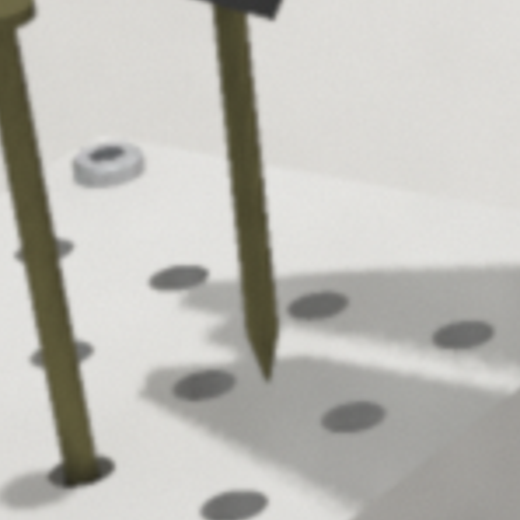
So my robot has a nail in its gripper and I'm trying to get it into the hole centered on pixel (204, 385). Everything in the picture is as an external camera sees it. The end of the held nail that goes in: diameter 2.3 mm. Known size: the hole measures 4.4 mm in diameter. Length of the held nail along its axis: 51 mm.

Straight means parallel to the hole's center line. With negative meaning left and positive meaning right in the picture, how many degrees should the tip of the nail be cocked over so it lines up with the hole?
3.4°

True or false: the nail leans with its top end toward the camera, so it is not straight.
False

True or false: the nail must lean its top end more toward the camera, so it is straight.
True

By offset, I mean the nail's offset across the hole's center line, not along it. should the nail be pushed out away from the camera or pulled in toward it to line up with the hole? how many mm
pushed out away from the camera, 1.5 mm

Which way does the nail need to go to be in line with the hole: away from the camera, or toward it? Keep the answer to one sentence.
It needs to go away from the camera.

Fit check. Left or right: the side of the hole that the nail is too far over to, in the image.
Right

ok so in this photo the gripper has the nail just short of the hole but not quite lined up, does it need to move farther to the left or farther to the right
farther to the left
